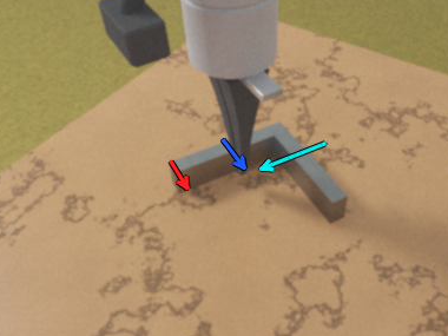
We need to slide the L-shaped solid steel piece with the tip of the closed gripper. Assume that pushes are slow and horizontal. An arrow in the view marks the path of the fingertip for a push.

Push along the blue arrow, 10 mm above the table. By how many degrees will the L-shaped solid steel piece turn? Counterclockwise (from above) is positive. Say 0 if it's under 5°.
13

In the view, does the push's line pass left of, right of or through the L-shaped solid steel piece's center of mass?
Left of it

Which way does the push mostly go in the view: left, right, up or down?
down
